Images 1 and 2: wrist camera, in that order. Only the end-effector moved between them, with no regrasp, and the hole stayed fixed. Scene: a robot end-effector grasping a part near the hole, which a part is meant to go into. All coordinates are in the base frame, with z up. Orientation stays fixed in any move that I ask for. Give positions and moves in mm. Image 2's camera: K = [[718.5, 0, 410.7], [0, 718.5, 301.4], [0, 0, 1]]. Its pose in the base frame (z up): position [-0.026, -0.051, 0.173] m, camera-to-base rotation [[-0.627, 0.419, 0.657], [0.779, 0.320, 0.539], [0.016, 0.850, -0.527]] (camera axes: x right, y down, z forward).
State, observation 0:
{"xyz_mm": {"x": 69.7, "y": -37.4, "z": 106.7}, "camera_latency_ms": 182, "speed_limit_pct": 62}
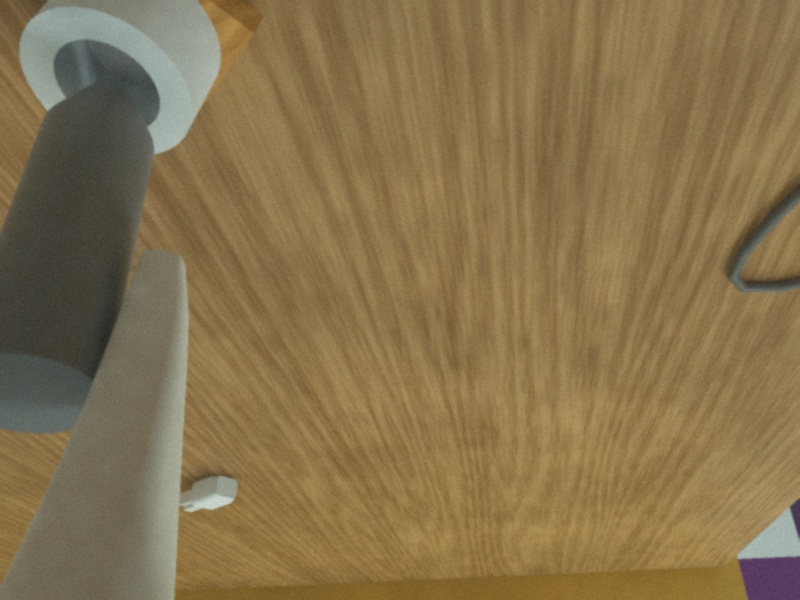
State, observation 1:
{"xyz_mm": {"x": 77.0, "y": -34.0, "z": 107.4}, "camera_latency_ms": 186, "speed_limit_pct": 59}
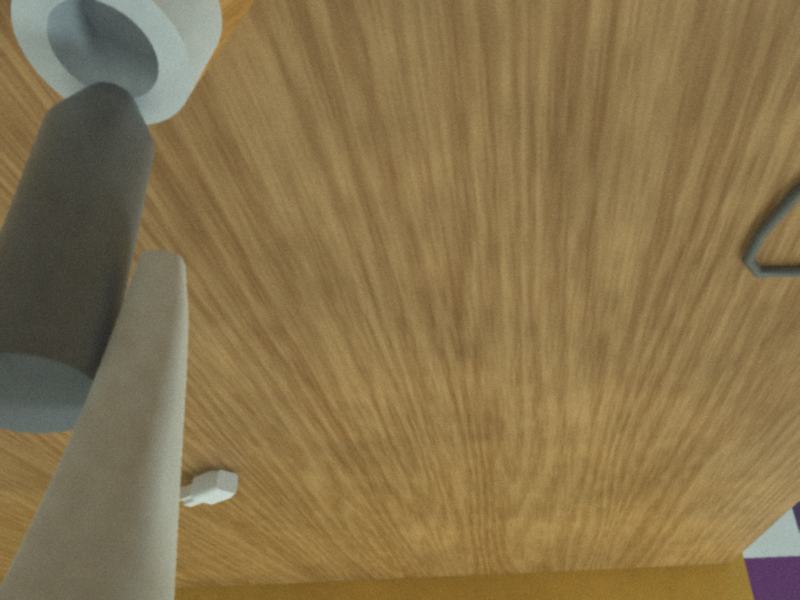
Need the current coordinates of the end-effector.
{"x": 77.0, "y": -34.0, "z": 107.4}
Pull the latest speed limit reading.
59%
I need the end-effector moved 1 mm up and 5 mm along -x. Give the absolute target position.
{"x": 72.0, "y": -34.0, "z": 108.4}
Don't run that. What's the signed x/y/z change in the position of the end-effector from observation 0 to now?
{"x": 7.3, "y": 3.4, "z": 0.7}
